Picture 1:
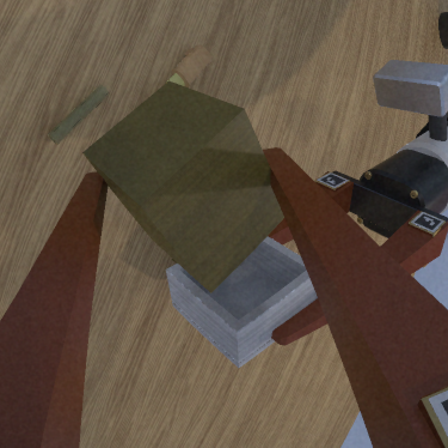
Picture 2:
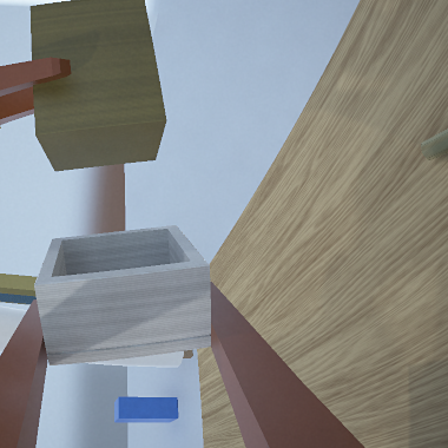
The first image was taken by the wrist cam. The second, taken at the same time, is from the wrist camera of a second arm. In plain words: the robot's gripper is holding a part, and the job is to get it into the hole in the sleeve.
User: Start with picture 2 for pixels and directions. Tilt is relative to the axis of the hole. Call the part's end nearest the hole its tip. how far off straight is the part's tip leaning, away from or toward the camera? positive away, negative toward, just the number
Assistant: -22°
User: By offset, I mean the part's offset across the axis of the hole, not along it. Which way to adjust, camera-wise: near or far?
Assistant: Near.
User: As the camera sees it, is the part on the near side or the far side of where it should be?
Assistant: the far side
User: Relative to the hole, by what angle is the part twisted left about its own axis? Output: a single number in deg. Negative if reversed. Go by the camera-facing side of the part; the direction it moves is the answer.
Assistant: 1
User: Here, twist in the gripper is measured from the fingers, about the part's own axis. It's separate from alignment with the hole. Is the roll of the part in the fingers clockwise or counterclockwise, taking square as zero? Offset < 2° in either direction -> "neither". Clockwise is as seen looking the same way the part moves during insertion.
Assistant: Counterclockwise
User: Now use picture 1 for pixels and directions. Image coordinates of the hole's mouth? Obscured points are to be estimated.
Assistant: [242, 270]
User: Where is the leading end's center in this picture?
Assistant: [216, 227]
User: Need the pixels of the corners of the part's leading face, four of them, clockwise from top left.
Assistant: [150, 238], [220, 173], [289, 212], [211, 293]
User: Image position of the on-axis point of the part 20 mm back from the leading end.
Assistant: [194, 194]
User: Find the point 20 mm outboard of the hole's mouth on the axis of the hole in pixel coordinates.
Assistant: [241, 234]
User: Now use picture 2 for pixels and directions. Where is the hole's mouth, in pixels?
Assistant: [117, 249]
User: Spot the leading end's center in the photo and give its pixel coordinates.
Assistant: [103, 149]
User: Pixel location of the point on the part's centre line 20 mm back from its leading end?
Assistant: [97, 95]
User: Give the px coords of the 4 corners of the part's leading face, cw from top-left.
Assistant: [35, 135], [166, 120], [155, 160], [54, 171]
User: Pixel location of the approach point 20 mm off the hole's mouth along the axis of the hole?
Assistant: [111, 187]
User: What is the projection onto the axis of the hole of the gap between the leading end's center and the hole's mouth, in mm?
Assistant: 31.4
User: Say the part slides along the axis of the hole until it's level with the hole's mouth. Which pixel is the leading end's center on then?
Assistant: [113, 239]
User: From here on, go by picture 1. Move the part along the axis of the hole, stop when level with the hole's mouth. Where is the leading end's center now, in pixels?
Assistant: [221, 286]
